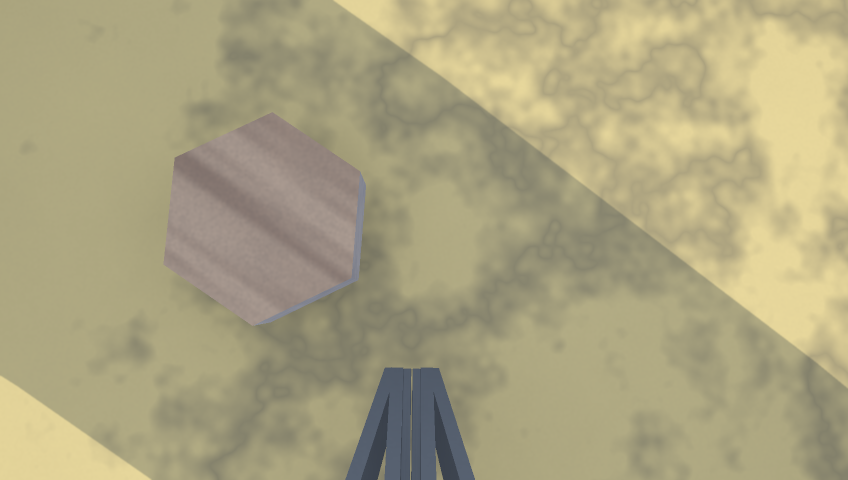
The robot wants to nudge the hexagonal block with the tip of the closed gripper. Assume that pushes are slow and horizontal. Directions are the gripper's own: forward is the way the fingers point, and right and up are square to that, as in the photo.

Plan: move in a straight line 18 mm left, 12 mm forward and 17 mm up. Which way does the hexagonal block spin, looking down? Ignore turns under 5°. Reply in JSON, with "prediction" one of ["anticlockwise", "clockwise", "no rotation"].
{"prediction": "no rotation"}
